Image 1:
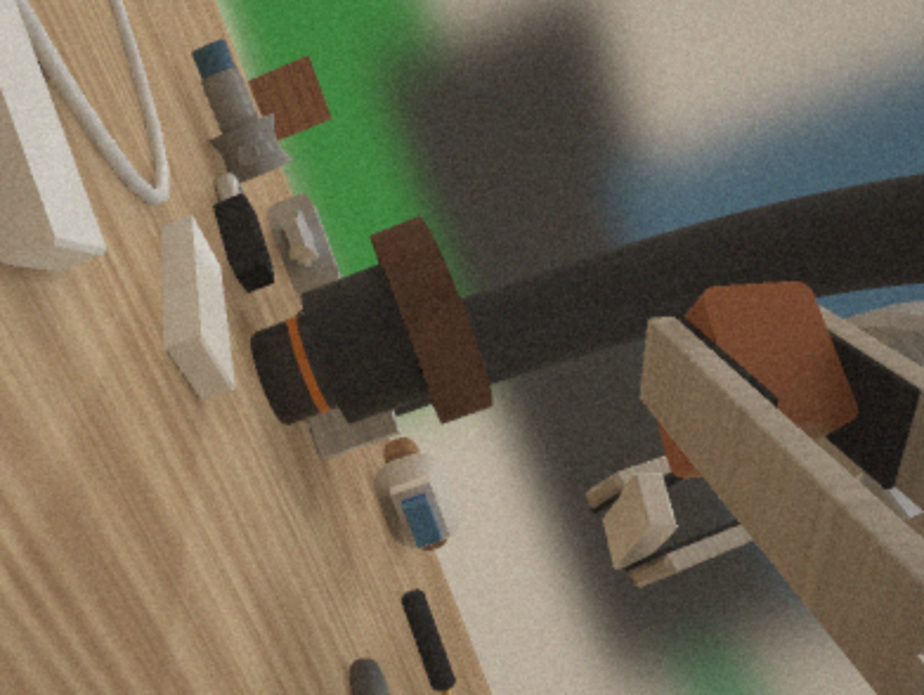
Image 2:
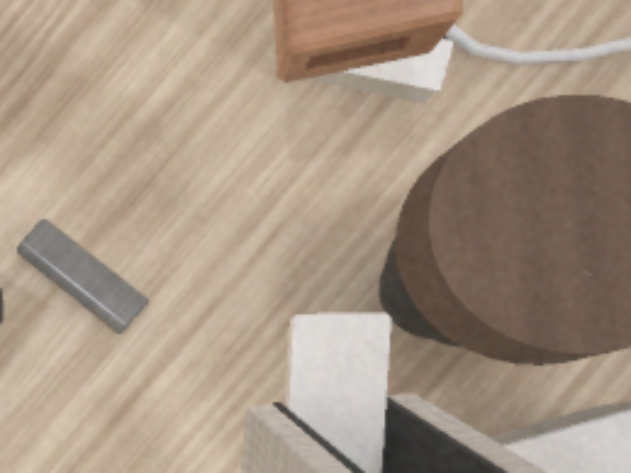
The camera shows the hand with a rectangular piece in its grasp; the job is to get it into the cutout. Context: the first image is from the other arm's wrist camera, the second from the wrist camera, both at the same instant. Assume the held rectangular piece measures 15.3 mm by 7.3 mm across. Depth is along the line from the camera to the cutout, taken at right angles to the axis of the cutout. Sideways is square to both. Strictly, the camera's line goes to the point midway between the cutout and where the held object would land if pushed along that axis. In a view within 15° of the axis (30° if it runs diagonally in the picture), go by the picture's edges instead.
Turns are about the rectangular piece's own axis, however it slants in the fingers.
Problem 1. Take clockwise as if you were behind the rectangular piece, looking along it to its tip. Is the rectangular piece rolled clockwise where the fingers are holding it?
no

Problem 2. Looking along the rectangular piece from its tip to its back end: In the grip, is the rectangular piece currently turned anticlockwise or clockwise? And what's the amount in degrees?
clockwise, 19°

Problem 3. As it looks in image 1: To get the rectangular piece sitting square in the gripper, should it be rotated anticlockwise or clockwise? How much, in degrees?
anticlockwise, 19°

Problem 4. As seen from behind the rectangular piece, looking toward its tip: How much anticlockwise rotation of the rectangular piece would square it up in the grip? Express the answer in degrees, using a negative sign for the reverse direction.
-19
